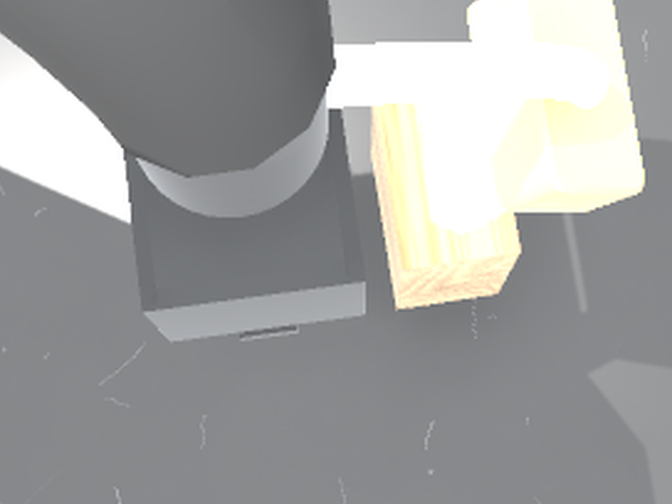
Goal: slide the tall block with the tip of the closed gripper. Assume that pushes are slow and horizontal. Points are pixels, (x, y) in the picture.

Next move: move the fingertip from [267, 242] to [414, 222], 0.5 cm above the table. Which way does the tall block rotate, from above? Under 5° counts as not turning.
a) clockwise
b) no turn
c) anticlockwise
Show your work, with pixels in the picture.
In the picture, it goes mostly right.
The center of mass is at [439, 198]. Projected to the push's height, it's at [434, 220].
The push's line passes through the center of mass.
Pushing right, through the center of mass, slides it with almost no turn.
Answer: b
